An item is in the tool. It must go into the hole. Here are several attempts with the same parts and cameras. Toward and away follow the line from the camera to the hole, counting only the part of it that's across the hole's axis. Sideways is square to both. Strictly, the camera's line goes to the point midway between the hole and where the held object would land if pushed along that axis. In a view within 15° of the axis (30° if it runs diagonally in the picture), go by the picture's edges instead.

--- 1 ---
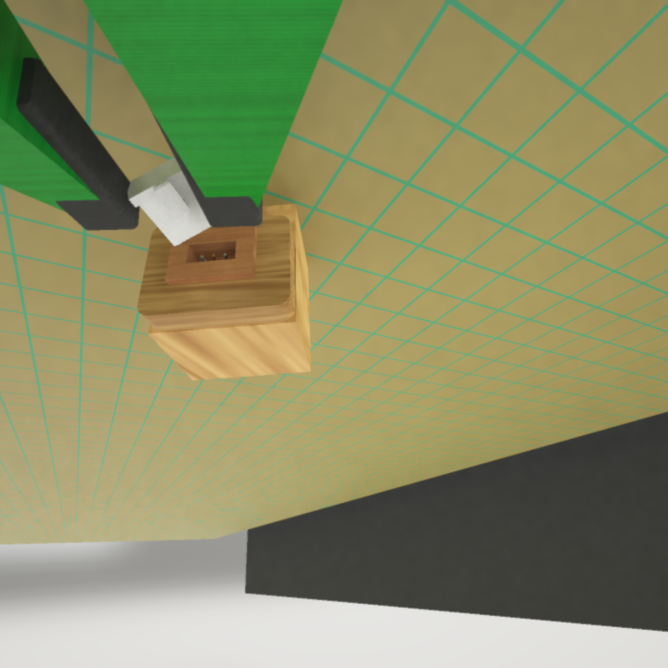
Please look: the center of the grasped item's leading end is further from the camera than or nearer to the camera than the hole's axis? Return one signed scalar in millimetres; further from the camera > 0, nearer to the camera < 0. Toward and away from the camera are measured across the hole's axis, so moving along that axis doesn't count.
-2
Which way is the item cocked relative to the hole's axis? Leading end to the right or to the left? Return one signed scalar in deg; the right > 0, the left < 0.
9.1
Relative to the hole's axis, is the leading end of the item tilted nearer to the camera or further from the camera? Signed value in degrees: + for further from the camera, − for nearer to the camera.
-9.1
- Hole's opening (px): (211, 251)
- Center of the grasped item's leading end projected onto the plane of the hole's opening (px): (212, 258)
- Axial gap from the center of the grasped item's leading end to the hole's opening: 11 mm

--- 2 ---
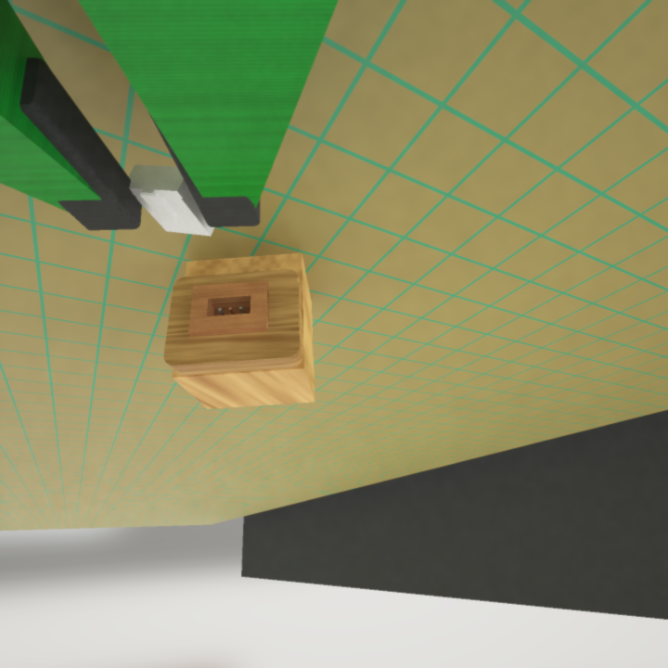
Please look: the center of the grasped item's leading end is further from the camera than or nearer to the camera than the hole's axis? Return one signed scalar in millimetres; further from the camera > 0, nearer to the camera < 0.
4
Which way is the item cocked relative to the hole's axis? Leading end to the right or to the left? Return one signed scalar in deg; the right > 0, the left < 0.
9.6
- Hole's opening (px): (228, 305)
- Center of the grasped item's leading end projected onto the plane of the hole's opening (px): (228, 292)
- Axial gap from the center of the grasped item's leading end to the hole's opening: 29 mm

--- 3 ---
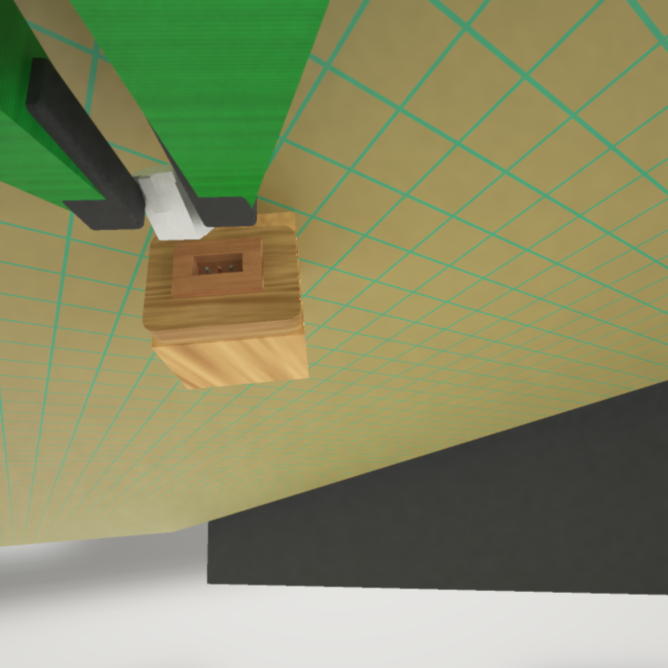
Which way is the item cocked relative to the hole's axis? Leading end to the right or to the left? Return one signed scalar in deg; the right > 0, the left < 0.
1.3
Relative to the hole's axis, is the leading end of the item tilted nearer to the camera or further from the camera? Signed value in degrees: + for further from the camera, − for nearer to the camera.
-30.7
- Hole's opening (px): (217, 263)
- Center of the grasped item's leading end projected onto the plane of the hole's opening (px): (200, 264)
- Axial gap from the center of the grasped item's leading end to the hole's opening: 11 mm
